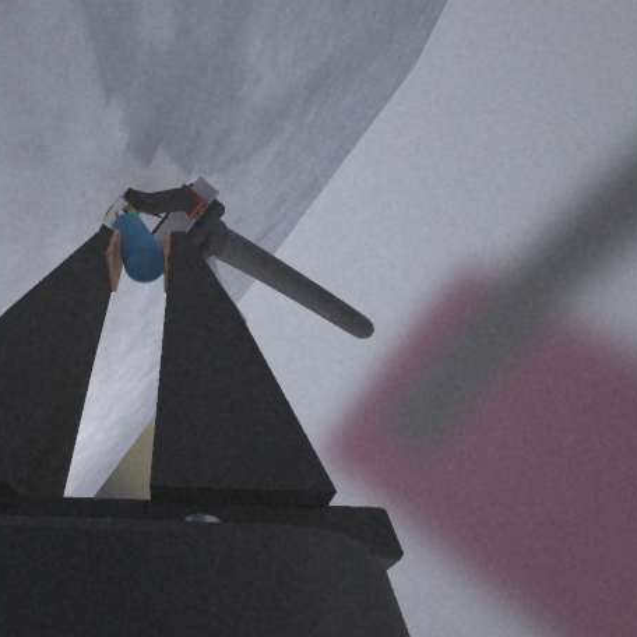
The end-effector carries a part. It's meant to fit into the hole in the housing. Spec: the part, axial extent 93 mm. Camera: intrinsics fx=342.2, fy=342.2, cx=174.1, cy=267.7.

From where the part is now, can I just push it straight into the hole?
Not yet. Tilt the part's back end 12.9° left, pivoting on its tip. Shift the part 6 mm down in the image. Then slide it straight in.
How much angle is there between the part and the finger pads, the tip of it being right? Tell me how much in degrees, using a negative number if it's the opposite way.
-15.4
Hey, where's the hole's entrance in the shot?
x=122, y=215
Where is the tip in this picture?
x=119, y=208
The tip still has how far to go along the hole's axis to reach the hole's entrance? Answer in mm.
Unclear from nearly end-on: probably 3 to 25 mm. A side view would settle it.
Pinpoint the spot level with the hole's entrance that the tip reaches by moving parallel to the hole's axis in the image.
x=121, y=205
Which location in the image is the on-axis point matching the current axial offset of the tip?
x=119, y=219
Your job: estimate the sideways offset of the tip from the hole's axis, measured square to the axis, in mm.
6 mm
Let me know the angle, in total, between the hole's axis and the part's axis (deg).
13.1°
